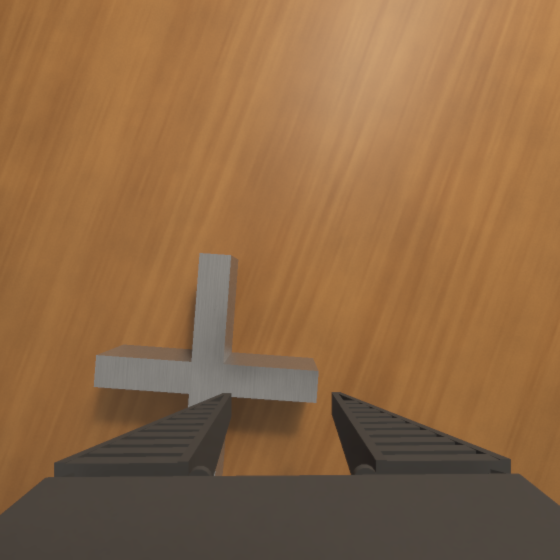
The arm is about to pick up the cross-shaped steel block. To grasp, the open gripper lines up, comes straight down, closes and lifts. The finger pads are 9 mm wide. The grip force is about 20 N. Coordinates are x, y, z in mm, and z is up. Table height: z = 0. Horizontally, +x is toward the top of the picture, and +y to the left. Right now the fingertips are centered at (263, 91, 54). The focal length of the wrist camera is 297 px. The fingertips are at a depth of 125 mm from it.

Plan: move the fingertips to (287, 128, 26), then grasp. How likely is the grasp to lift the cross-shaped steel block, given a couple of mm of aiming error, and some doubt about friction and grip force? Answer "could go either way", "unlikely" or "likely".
could go either way

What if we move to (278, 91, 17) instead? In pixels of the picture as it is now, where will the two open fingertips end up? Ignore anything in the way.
(242, 349) and (319, 349)

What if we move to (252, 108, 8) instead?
(214, 392) and (287, 391)
